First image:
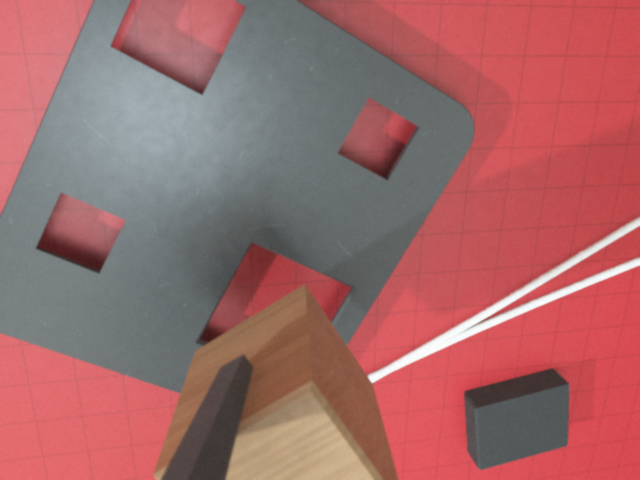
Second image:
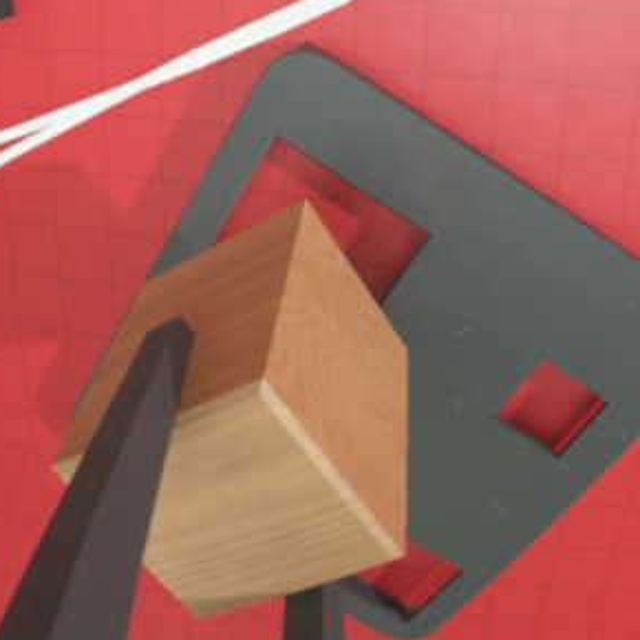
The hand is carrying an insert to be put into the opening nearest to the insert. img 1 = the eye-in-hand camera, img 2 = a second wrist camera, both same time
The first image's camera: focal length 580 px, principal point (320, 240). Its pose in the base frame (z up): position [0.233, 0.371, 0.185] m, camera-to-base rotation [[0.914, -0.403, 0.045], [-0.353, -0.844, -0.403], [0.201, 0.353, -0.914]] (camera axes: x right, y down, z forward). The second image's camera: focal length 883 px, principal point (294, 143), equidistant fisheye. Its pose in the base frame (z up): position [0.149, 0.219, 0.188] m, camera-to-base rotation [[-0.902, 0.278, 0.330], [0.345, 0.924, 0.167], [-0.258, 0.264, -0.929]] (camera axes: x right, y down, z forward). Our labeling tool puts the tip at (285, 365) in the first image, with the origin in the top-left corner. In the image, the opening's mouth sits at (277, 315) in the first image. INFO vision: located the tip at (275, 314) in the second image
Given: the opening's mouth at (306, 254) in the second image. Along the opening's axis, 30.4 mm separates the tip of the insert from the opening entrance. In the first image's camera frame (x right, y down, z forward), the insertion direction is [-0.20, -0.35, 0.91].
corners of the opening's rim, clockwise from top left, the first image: (252, 243), (353, 289), (299, 379), (198, 341)
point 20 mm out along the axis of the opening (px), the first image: (285, 345)
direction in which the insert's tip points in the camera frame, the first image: [-0.05, -0.27, 0.96]
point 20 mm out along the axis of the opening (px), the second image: (281, 291)
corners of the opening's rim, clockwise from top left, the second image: (274, 137), (426, 236), (334, 362), (195, 270)
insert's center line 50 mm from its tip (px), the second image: (231, 494)
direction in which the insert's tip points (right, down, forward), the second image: [0.11, -0.36, 0.93]
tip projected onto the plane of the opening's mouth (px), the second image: (313, 254)
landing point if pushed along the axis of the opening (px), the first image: (272, 316)

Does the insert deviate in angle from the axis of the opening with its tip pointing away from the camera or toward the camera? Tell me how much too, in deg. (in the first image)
away, 7 deg

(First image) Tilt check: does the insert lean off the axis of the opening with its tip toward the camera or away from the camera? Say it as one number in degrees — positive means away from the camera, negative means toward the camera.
7

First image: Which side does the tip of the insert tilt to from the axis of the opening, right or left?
right

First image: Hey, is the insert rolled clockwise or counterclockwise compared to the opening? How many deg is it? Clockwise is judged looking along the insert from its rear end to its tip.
clockwise, 29 deg

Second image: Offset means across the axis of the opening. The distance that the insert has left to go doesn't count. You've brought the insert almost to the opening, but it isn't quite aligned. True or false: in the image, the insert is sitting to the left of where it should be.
False

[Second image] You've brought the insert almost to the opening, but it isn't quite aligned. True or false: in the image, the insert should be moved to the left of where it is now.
True
